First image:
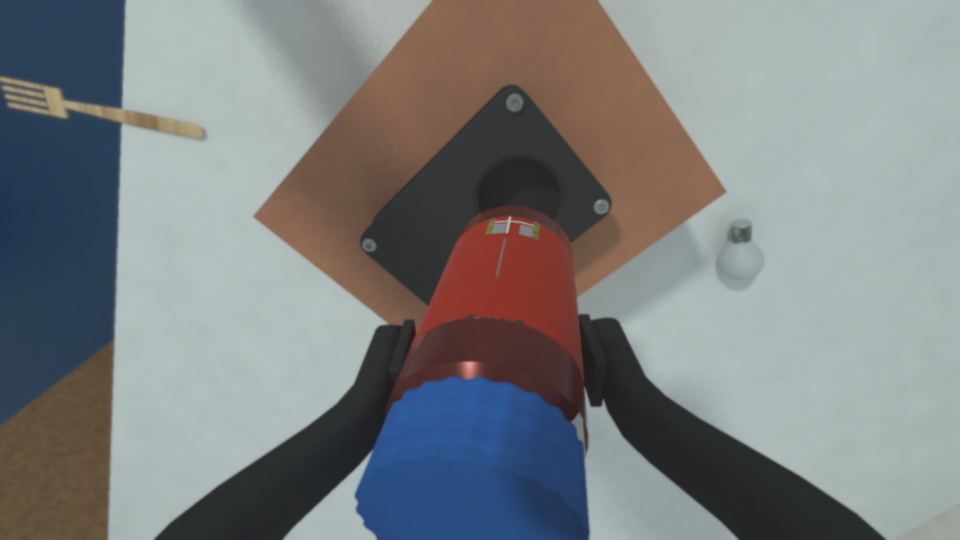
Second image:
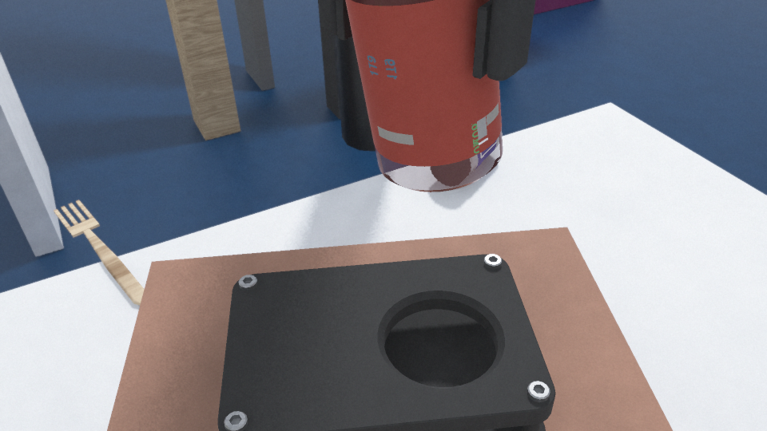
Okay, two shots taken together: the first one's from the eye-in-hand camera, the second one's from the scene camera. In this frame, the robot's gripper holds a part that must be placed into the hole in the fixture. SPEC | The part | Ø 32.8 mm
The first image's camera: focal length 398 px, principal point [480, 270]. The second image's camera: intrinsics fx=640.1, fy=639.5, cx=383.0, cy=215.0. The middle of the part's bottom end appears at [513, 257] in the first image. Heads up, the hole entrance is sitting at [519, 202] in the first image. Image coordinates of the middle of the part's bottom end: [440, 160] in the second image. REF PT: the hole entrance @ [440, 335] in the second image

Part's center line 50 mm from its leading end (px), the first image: [490, 397]
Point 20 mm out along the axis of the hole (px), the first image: [522, 219]
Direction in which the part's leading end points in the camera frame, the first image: [0.15, -0.52, 0.84]
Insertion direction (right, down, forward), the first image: [0.02, -0.47, 0.88]
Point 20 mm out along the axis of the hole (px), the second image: [443, 291]
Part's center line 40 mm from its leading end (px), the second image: [421, 13]
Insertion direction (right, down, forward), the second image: [0.02, 0.78, 0.62]
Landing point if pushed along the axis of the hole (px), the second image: [433, 318]
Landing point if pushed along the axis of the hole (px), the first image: [505, 191]
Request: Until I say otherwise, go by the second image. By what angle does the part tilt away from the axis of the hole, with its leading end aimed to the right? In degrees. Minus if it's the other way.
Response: 8
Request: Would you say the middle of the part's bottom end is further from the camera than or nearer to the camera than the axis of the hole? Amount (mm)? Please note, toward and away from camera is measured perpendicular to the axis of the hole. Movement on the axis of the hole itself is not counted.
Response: Further, 7.1 mm
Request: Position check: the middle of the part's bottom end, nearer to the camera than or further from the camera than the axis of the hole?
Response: Further
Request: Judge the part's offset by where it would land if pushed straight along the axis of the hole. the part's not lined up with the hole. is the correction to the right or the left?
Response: to the right
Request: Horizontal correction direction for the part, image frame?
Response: right
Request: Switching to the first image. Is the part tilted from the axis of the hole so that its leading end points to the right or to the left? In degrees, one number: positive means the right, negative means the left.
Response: 8
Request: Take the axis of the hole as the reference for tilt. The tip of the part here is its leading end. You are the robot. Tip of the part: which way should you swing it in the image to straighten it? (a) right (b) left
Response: b
